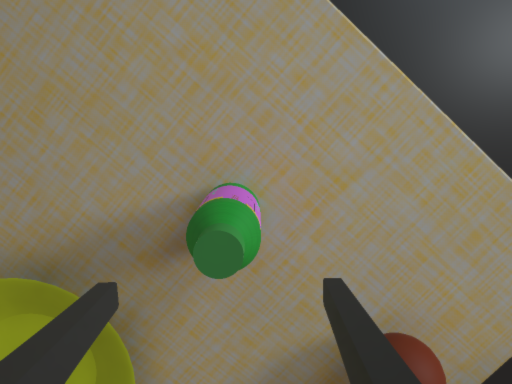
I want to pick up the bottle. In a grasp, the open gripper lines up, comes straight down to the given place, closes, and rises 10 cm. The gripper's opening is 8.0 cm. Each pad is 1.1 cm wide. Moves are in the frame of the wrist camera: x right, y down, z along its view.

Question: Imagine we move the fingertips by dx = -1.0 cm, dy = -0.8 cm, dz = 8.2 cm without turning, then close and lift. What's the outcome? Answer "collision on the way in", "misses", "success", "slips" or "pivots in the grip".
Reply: success

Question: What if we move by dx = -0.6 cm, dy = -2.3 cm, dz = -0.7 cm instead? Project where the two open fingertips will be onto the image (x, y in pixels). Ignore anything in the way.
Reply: (94, 238) and (309, 233)
